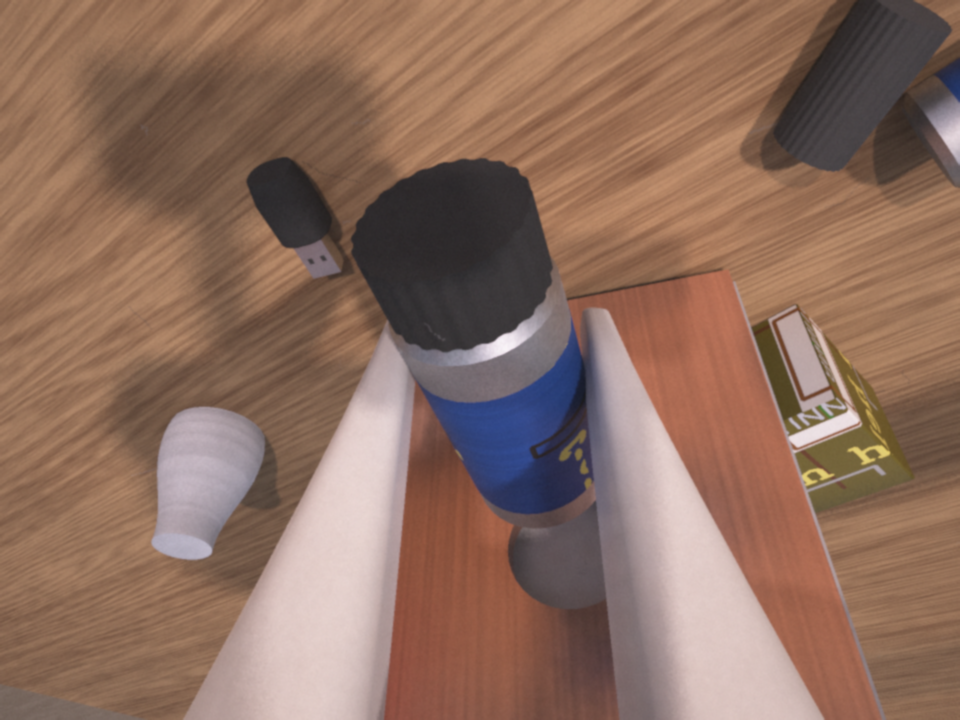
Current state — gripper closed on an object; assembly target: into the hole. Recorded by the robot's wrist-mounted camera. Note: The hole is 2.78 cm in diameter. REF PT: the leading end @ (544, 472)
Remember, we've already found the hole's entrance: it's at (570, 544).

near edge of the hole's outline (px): (594, 604)
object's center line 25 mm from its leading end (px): (511, 392)
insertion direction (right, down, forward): [0.28, 0.64, 0.72]

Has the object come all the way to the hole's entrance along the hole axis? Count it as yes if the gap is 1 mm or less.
no
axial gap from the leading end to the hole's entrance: 27.3 mm
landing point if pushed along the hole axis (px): (570, 538)

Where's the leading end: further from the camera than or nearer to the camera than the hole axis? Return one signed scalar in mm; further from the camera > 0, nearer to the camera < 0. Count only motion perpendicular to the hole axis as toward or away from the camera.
1.4

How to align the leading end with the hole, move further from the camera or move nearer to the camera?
nearer

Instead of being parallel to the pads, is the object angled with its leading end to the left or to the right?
right
